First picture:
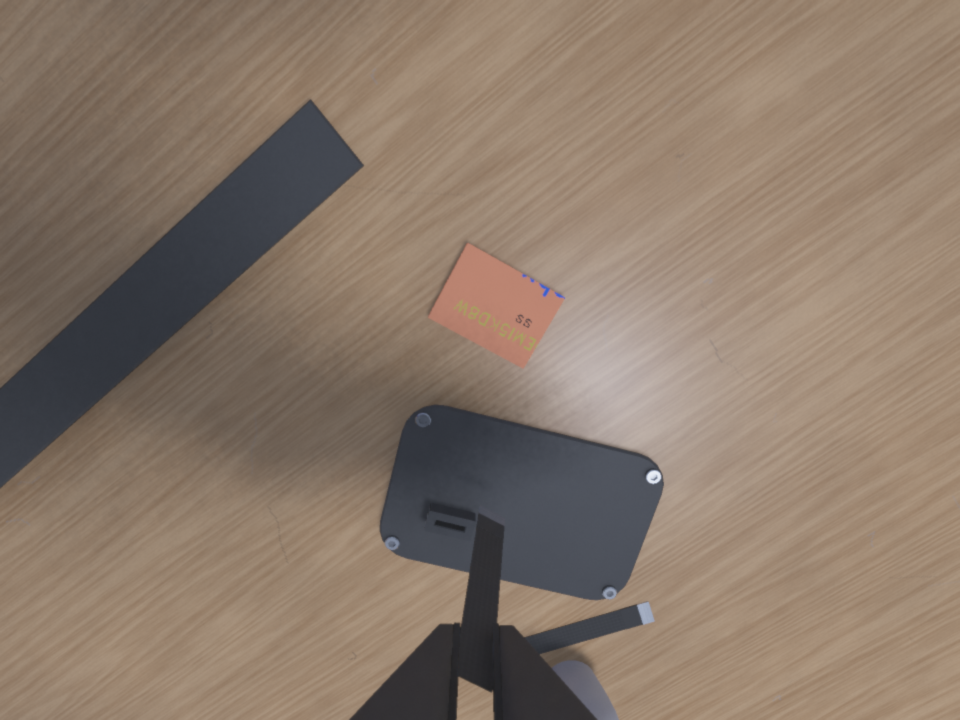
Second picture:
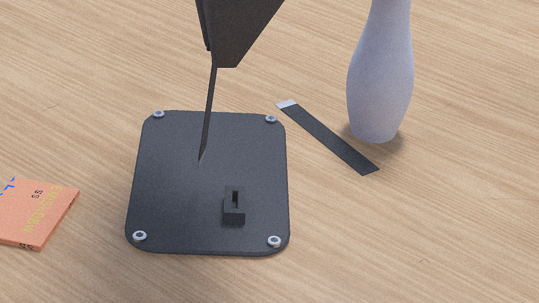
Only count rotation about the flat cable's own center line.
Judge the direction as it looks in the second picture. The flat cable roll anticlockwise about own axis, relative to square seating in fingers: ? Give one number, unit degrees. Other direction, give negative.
-27
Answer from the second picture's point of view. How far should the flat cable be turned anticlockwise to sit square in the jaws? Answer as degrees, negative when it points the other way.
+27
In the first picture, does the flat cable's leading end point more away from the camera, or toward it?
Away
